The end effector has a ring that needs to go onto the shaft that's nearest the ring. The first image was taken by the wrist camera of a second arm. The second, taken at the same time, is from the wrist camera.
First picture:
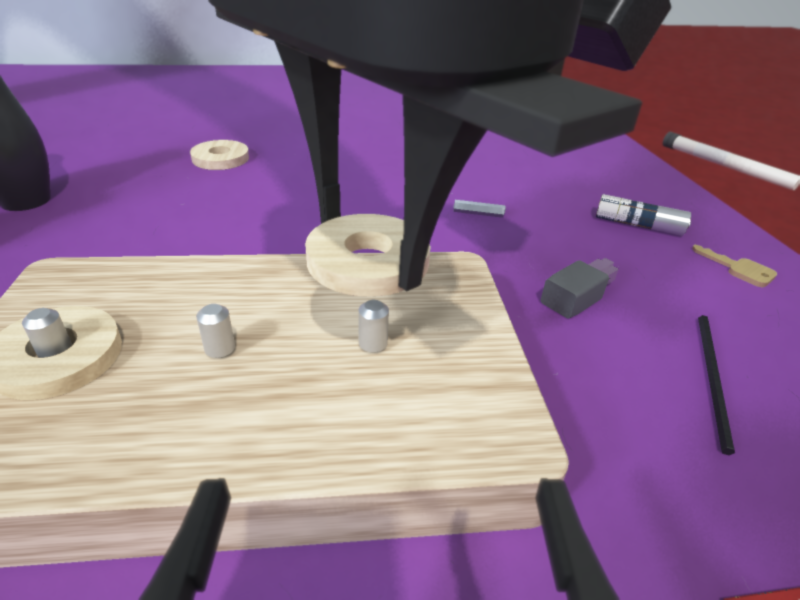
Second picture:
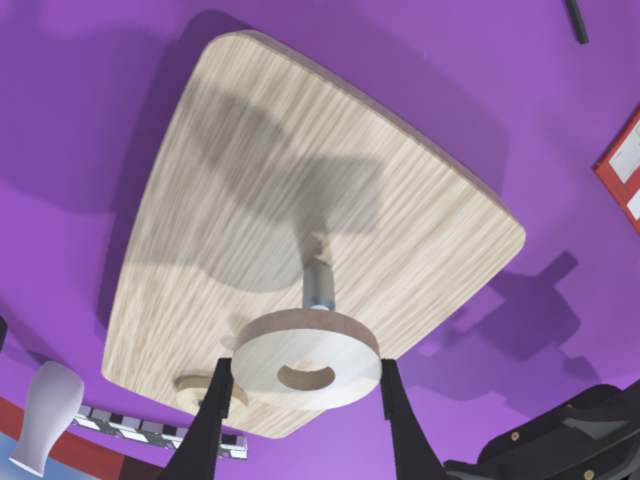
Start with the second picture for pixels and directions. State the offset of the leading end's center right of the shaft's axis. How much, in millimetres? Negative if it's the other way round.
-3.2
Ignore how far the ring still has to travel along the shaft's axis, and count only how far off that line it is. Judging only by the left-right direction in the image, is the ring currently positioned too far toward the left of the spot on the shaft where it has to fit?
Yes
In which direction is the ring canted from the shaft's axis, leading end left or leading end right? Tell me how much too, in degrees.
0 degrees
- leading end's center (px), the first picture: (368, 260)
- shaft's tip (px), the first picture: (373, 305)
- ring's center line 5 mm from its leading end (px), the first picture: (368, 247)
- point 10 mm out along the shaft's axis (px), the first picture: (374, 280)
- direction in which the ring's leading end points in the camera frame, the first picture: [-0.05, 0.80, 0.60]
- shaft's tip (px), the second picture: (318, 312)
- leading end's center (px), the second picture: (306, 356)
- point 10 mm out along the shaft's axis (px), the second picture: (318, 339)
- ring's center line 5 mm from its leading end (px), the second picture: (306, 371)
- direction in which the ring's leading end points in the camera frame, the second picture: [0.00, -0.59, 0.80]
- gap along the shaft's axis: 15.7 mm
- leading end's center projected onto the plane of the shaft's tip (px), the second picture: (307, 313)
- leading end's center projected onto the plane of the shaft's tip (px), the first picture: (367, 300)
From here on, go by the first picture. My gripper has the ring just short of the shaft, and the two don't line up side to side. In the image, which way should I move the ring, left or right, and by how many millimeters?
Right, 2.1 mm
